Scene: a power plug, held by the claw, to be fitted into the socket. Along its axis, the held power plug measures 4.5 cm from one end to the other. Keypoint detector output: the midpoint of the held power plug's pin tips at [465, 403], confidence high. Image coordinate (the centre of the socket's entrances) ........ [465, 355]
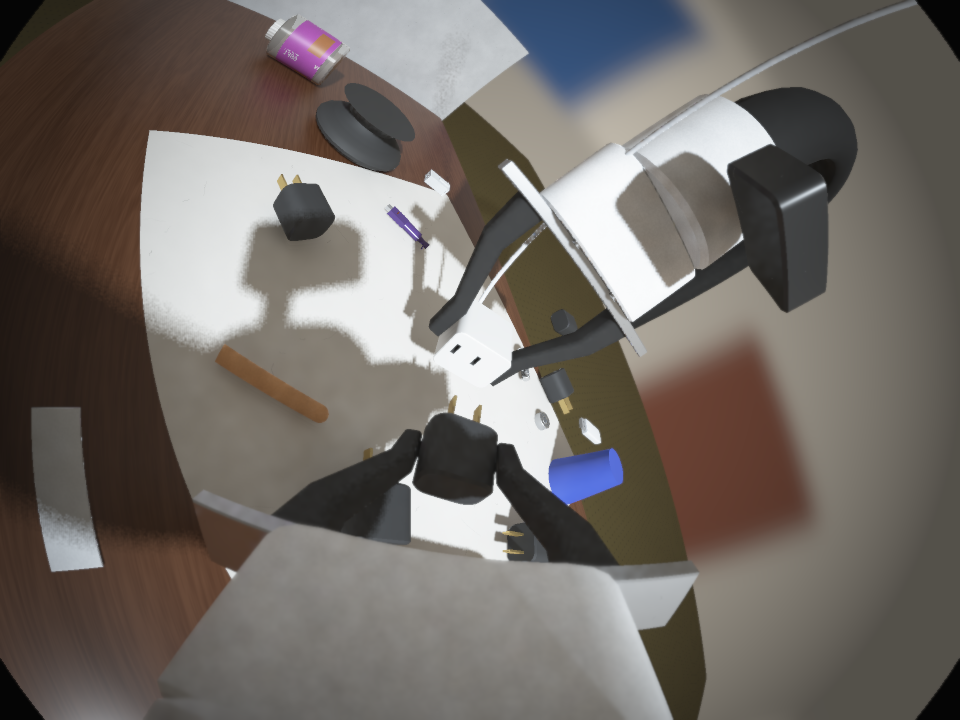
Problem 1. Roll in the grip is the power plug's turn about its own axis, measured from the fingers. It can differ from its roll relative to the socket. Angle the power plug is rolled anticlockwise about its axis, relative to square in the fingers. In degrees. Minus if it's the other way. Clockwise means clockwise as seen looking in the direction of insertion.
-18.8
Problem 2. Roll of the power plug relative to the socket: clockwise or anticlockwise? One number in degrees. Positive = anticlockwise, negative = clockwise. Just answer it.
11.4
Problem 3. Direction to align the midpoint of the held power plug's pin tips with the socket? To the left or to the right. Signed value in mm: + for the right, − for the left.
-4.3
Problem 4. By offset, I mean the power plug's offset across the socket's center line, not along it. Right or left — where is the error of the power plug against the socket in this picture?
Right
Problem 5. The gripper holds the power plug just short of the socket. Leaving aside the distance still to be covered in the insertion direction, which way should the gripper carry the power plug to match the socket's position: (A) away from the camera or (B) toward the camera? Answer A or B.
B
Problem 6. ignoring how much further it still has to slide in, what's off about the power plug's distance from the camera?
it's too far
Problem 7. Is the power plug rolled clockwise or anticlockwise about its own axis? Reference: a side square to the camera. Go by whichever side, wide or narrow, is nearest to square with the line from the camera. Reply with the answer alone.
clockwise
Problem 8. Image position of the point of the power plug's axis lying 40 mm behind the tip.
[453, 479]
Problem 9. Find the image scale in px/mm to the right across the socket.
1.9
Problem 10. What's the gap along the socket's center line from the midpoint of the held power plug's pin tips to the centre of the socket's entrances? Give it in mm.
27.3 mm
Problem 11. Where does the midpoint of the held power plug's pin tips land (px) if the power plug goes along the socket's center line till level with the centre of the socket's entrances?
[472, 361]
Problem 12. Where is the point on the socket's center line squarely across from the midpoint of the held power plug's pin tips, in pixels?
[457, 396]
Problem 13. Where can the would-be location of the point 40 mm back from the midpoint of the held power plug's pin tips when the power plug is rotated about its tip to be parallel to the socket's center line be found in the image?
[453, 479]
